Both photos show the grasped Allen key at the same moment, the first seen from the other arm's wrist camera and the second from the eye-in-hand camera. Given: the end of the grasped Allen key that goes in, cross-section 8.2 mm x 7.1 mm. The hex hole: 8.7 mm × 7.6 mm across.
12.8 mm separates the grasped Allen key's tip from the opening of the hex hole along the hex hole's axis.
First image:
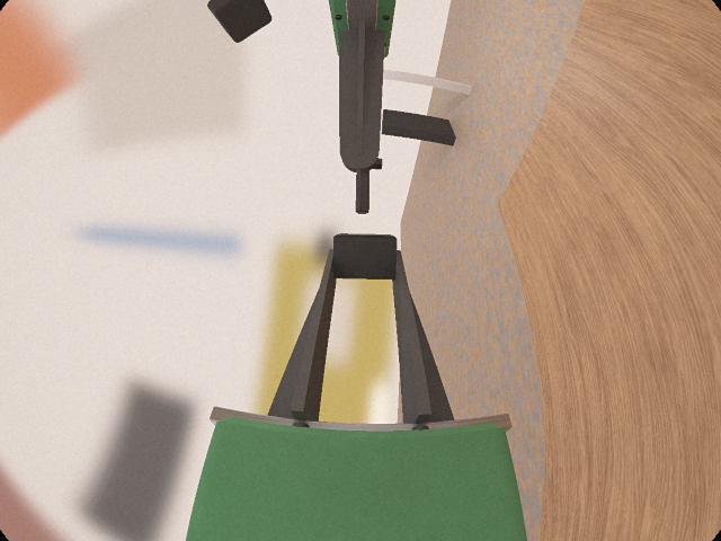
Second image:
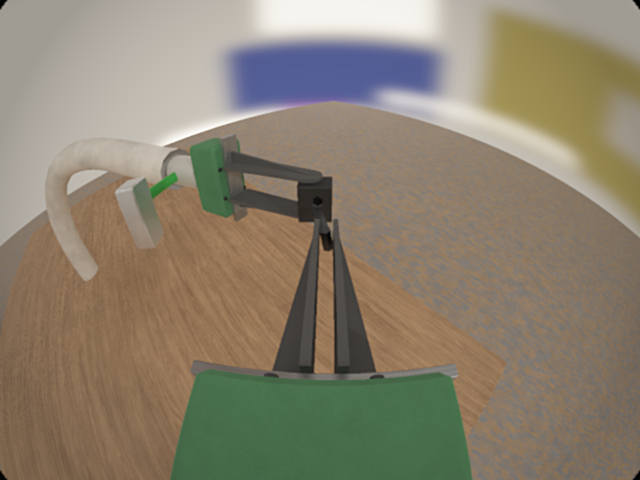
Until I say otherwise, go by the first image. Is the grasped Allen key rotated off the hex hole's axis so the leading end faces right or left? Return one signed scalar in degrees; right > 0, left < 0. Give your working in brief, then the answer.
Leading end at (362, 212)
20 mm back along its center line: (362, 181)
If it were straight, that would be at (363, 179)
The difference has a component of 0.1 px left
At about 1.67 px/mm, that's 0.1 / 1.67 = 0.1 mm
Its rear end leans asin(0.1 / 20) = 0° that way
Answer: 0

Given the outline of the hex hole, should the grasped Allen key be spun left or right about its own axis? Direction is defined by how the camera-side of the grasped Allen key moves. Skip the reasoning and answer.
Left

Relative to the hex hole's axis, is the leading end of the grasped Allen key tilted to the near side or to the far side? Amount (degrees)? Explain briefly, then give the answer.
If it were straight, the grasped Allen key would be seen about 93° from end-on
It's seen about 105° from end-on
Its rear end leans 105 - 93 = 12° to the far side, so its leading end points to the near side
Answer: 12 degrees to the near side

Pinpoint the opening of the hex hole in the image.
(359, 234)

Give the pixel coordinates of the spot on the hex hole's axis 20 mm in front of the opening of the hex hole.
(360, 200)

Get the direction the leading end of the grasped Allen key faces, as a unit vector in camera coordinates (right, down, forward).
[-0.02, 1.00, -0.05]

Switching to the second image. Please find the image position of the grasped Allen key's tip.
(316, 211)

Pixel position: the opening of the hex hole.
(317, 202)

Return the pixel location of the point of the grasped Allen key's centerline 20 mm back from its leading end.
(321, 224)

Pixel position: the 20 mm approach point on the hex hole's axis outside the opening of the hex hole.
(316, 214)

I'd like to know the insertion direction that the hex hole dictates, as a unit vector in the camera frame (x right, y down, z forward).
[0.03, -0.59, 0.81]

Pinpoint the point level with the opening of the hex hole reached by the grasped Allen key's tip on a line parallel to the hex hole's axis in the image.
(317, 203)

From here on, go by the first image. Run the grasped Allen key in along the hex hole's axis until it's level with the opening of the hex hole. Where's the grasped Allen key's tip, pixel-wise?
(361, 234)
